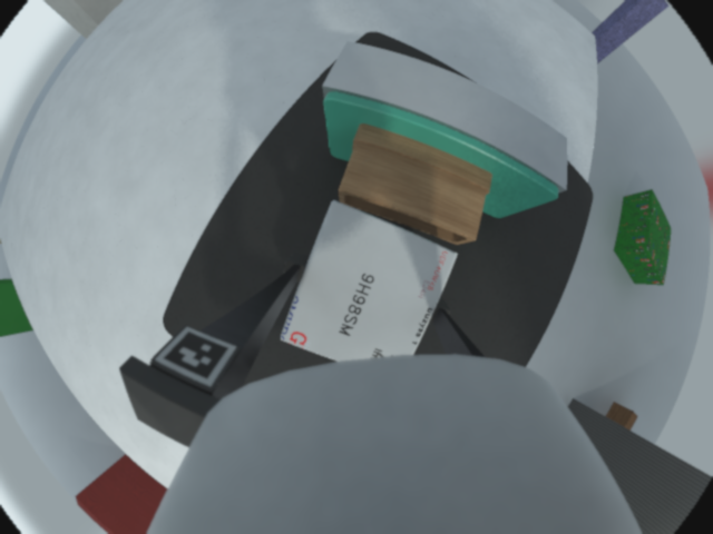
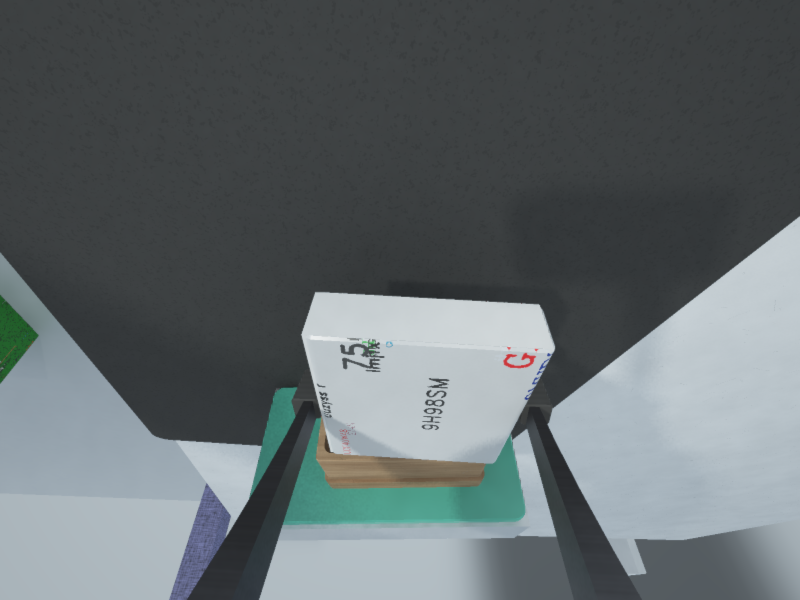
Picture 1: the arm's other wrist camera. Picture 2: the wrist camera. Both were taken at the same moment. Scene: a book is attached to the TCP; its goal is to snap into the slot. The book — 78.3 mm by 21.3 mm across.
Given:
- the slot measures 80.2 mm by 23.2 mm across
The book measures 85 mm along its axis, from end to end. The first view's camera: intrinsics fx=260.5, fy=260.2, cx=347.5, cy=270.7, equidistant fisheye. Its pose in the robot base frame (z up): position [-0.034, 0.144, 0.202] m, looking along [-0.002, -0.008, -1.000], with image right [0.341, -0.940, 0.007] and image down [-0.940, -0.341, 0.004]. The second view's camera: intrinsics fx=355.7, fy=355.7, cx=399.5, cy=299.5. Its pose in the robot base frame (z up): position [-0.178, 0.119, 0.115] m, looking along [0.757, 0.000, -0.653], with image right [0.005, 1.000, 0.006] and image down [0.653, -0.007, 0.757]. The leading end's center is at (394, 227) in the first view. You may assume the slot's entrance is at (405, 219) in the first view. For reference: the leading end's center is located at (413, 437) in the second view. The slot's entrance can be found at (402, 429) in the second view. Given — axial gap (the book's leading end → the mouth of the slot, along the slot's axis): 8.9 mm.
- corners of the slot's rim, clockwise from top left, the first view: (344, 193), (469, 239), (454, 242), (344, 203)
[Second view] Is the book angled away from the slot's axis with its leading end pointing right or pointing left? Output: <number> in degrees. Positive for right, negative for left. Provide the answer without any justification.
-4
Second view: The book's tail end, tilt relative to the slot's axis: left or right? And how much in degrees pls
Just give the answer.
right, 4 deg
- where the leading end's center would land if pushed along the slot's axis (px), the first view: (398, 213)
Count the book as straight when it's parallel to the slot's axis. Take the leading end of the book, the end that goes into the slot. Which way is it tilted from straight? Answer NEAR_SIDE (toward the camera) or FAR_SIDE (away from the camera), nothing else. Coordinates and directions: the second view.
NEAR_SIDE
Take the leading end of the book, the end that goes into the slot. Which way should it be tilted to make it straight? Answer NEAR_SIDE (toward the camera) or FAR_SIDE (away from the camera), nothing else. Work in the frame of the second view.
FAR_SIDE
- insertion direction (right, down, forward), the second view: [0.03, 0.65, 0.76]
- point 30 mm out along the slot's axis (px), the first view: (391, 265)
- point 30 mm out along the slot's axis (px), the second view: (400, 404)
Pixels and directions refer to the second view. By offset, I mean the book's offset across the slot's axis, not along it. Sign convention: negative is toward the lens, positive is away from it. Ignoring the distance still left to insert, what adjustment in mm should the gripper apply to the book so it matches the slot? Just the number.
7.8
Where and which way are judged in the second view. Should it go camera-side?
No.
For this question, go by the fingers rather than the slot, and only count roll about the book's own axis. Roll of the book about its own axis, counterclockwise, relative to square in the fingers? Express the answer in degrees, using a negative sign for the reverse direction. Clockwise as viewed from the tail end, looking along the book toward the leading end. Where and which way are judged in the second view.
0
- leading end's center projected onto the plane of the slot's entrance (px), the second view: (414, 443)
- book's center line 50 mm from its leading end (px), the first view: (362, 305)
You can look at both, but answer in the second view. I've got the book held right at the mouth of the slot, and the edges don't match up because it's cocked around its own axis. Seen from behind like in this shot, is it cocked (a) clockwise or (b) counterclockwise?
a
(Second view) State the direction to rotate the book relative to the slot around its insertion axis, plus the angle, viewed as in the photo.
counterclockwise, 3°
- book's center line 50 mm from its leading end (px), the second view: (421, 380)
